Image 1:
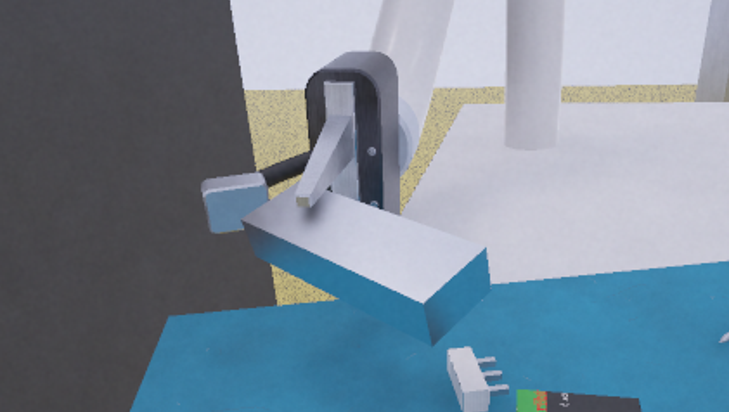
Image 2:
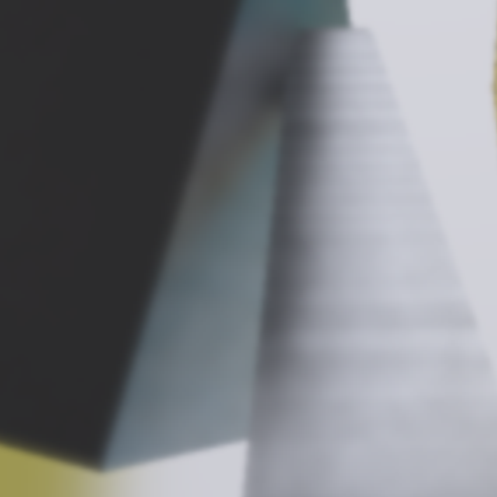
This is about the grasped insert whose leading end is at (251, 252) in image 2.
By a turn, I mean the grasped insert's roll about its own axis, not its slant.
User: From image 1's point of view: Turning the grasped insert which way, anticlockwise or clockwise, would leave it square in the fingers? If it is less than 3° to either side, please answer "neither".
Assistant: clockwise
